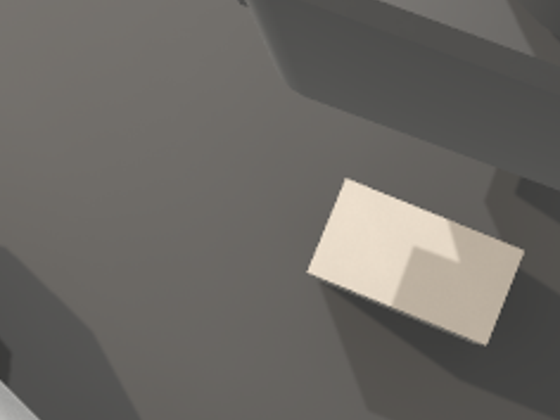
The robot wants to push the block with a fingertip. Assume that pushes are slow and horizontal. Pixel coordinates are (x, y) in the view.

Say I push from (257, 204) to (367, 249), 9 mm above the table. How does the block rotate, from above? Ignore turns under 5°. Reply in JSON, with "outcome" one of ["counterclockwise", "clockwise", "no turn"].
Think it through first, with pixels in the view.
In the view, it goes mostly right.
The center of mass is at (414, 266).
The push's line passes through the center of mass.
Pushing right, through the center of mass, slides it with almost no turn.
Answer: {"outcome": "no turn"}
